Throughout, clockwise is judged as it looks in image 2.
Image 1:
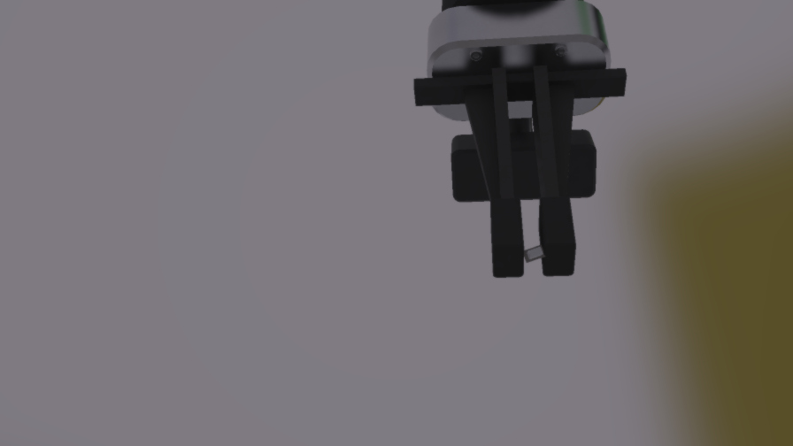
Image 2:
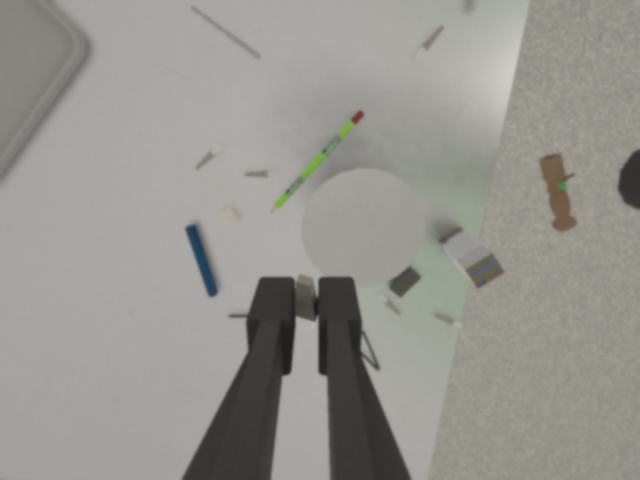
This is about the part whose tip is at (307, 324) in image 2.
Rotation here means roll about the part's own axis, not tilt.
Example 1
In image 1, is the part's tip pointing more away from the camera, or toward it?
toward

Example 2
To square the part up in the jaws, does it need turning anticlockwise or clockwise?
anticlockwise
